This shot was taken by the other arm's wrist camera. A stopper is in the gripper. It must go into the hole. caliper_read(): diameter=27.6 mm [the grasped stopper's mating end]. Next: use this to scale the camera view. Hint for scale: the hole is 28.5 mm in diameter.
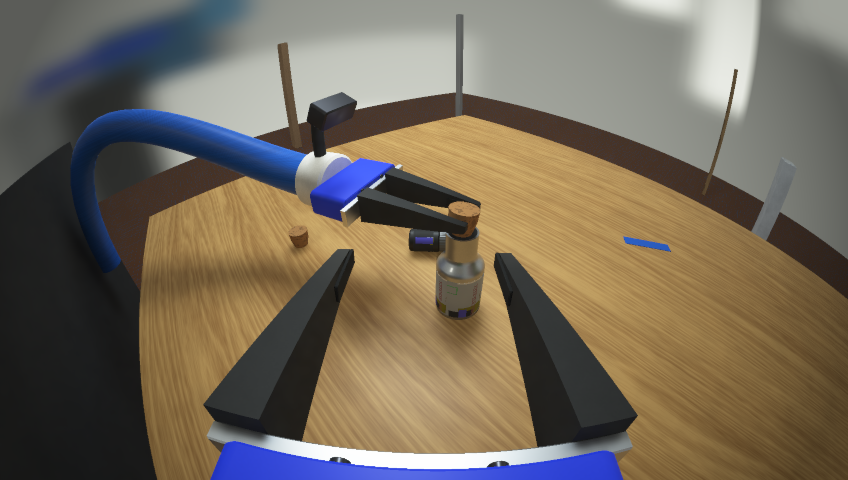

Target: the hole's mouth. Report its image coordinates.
[462, 231]

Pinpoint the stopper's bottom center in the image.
[460, 231]

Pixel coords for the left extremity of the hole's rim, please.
[447, 230]

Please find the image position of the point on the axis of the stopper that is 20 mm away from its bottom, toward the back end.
[463, 212]

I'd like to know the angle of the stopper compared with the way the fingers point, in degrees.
92.2°

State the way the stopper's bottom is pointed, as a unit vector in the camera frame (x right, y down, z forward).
[-0.08, 0.84, 0.54]

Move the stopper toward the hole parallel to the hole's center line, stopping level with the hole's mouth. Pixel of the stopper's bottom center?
[460, 232]

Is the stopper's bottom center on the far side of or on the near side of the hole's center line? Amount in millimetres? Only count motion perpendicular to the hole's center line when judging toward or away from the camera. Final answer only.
Near side, 2 mm

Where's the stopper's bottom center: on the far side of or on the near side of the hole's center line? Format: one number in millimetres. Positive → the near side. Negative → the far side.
2

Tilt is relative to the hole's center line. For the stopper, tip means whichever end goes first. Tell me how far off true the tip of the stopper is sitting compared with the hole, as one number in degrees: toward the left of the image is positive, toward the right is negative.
5.2°

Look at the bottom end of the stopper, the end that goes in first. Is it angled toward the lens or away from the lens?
toward

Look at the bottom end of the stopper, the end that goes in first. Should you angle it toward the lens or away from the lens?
away
